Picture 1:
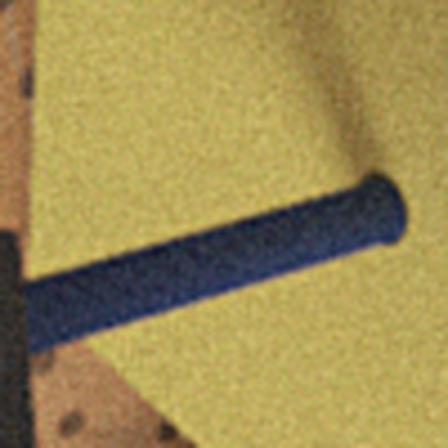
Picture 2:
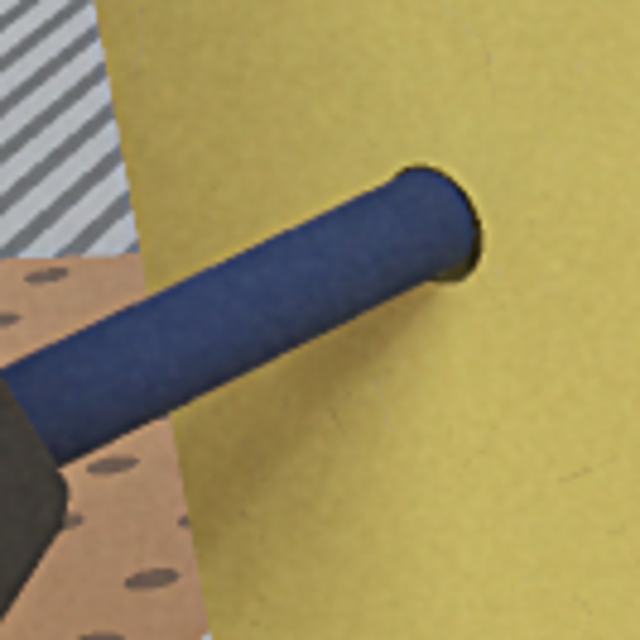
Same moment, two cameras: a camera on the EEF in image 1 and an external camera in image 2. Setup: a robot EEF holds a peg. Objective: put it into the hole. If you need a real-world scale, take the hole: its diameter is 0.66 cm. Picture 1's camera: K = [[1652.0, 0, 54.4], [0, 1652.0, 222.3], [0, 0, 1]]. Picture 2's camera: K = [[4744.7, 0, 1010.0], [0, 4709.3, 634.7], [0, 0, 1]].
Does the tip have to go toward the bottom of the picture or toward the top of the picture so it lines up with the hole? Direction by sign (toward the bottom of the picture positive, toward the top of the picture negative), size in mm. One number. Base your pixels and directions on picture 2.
0.3
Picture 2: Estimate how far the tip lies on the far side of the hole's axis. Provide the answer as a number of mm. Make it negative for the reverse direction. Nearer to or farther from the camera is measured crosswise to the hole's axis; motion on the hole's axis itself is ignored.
-0.2
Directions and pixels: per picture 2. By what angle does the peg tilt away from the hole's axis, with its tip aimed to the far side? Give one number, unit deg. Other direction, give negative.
0.0
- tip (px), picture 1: (383, 210)
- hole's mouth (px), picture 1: (381, 208)
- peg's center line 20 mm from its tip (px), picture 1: (187, 269)
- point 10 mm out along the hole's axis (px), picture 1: (287, 236)
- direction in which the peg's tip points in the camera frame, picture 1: [0.85, -0.23, 0.47]
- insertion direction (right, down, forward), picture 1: [0.85, -0.23, 0.47]
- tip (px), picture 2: (430, 219)
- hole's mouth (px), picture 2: (432, 225)
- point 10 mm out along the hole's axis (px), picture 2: (307, 287)
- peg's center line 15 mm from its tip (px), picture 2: (238, 315)
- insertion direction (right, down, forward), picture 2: [0.54, -0.38, 0.75]
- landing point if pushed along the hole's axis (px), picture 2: (432, 219)
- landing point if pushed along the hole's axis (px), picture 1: (384, 210)
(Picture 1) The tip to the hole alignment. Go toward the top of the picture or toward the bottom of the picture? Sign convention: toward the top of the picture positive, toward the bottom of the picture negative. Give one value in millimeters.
0.2
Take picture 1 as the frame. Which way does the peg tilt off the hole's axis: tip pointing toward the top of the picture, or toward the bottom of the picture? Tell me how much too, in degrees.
0.0 deg
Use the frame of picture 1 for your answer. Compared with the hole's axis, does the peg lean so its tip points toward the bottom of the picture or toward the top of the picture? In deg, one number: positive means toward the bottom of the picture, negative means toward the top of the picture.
0.0
